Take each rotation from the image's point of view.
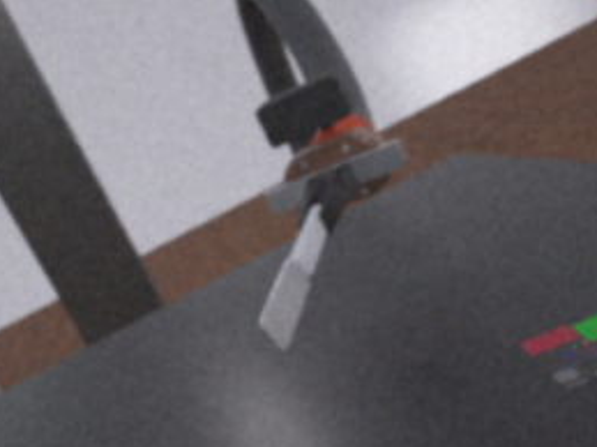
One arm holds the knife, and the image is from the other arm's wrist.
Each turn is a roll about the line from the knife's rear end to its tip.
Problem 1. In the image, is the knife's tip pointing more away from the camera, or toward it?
toward
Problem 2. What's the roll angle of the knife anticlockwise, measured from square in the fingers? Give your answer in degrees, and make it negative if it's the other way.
14
